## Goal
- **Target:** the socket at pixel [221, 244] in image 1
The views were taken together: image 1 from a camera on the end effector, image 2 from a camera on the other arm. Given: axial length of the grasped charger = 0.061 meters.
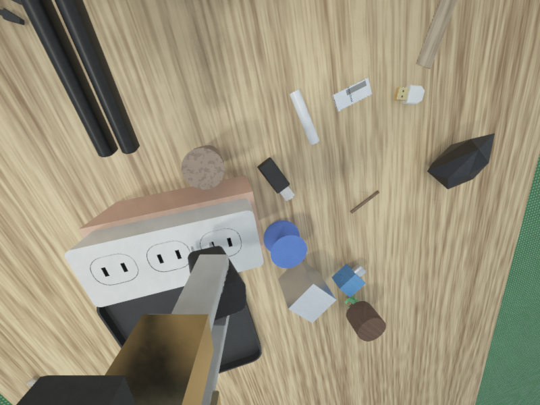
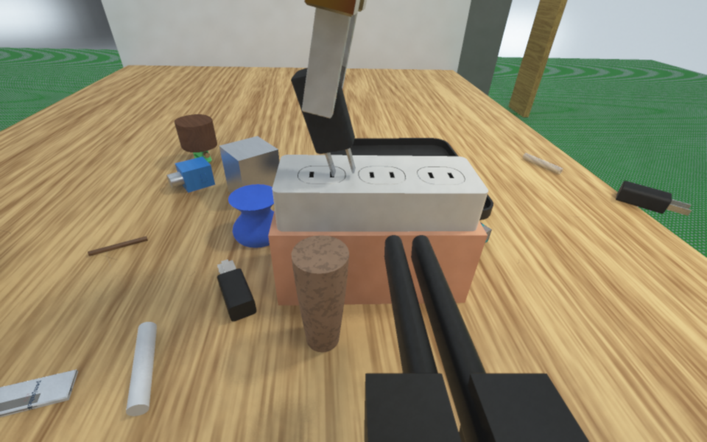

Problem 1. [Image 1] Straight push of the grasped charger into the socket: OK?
Not yet. Swing the grasped charger's back end 15° left and 6° away from the camera, pivoting on its leading end. Turn it 9° counterclockwise, as seen from its back end. Move the grasped charger 13.7 mm right and 2.5 mm towards the camera. Then push it straight in.
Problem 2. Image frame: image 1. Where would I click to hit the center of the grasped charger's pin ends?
[201, 248]
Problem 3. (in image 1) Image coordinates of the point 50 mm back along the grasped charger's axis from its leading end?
[218, 288]
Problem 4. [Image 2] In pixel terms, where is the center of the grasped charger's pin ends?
[344, 172]
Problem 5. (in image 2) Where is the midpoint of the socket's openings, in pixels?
[321, 174]
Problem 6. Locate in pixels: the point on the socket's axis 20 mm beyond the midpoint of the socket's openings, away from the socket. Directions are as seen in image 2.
[321, 144]
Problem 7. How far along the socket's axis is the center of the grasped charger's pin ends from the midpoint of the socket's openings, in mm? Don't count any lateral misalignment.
2.6 mm
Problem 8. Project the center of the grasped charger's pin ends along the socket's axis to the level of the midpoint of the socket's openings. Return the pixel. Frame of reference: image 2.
[344, 176]
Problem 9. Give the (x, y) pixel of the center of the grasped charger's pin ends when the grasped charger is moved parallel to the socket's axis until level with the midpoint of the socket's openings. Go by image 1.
[201, 246]
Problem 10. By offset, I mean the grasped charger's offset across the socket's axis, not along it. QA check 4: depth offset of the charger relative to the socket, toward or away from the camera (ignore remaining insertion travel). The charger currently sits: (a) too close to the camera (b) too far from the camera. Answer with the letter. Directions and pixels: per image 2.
a
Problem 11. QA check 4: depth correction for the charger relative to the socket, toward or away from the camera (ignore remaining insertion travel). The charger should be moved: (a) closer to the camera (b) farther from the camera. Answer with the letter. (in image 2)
b
